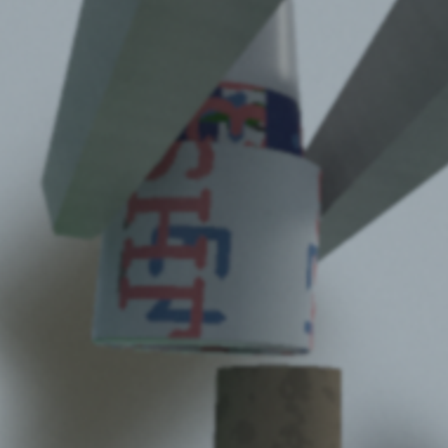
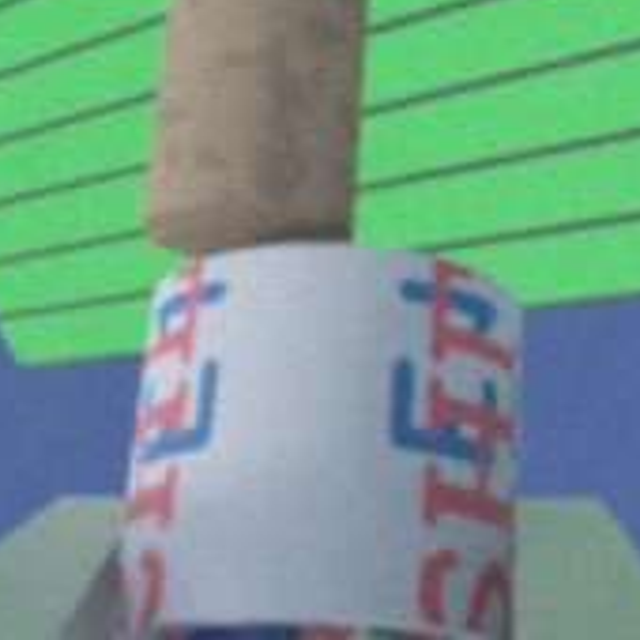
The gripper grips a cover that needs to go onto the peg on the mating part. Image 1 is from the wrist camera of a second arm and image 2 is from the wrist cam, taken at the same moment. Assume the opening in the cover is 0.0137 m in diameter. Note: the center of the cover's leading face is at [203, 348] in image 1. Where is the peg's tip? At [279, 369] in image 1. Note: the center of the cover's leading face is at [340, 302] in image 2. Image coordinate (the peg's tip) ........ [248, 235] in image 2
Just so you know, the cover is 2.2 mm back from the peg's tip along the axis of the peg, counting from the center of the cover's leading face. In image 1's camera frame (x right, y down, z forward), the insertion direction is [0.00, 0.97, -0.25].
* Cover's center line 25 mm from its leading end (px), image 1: [220, 115]
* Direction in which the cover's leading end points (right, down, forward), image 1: [-0.04, 0.97, -0.22]
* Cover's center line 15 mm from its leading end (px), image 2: [319, 567]
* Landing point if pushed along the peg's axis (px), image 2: [342, 265]
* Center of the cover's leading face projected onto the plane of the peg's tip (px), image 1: [202, 370]
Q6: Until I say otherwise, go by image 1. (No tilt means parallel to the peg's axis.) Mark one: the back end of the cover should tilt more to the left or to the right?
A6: left
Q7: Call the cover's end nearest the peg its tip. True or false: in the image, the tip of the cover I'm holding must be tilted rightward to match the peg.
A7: True
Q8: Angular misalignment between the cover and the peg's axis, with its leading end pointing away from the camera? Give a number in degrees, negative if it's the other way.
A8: 2
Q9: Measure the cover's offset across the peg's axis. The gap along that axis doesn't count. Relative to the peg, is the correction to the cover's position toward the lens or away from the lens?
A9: Toward the lens
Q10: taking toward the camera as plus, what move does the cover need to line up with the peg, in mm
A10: +2.5 mm
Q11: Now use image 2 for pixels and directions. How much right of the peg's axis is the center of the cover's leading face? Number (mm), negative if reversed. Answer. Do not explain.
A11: 5.9
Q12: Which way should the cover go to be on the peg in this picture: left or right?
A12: left
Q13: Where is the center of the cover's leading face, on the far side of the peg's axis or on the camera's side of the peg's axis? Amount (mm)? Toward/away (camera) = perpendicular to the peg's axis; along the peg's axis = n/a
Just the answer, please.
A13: Far side, 5.7 mm
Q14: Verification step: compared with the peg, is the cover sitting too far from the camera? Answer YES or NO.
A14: YES
